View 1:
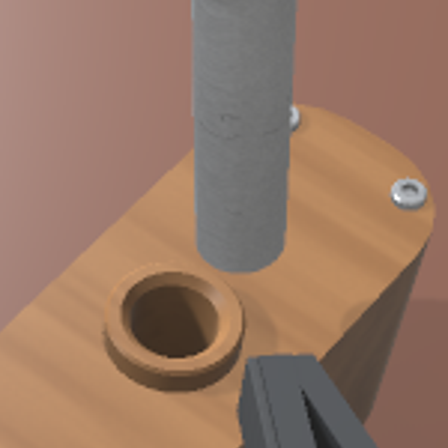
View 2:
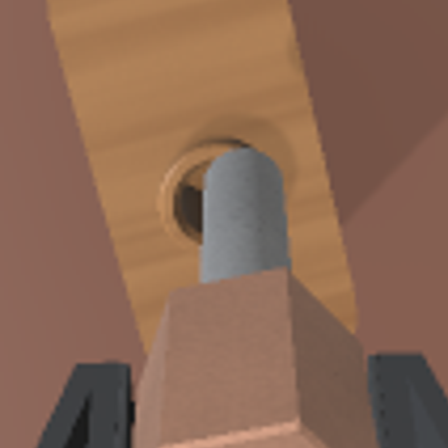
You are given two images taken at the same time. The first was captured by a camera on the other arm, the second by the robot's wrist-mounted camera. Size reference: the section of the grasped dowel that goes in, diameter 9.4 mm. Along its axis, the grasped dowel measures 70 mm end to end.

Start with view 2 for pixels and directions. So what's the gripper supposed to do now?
Swing the grasped dowel's back end 6 degrees to the right and 3 degrees nearer to the camera, pivoting on its tip. Shift the grasped dowel 3.4 mm to the left and 5.1 mm further from the camera. Then push it straight in.
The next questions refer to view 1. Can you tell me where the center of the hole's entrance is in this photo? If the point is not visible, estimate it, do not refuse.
(175,315)
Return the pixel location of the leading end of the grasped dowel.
(240,238)
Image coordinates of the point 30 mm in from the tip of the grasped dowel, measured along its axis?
(243,26)
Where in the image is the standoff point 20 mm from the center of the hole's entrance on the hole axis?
(194,196)
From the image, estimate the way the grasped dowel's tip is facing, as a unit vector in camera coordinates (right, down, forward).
[0.10, 0.56, 0.82]
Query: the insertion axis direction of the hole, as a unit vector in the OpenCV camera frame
[-0.01, 0.55, 0.84]
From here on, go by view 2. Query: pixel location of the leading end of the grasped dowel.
(243,185)
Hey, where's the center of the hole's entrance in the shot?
(220,203)
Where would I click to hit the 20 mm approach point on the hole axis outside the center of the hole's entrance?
(233,258)
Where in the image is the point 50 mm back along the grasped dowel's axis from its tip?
(250,400)
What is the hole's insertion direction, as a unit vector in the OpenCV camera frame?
[-0.16, -0.43, 0.89]
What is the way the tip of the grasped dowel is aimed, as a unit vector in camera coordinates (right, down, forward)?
[-0.08, -0.50, 0.86]
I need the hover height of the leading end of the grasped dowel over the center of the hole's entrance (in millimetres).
11.1 mm
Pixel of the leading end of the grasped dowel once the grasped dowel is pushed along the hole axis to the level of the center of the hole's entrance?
(235,159)
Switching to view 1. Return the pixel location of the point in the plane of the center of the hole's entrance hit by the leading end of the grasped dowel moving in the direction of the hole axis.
(227,302)
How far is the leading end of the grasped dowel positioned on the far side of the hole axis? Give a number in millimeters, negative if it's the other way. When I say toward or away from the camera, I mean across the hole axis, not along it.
3.0
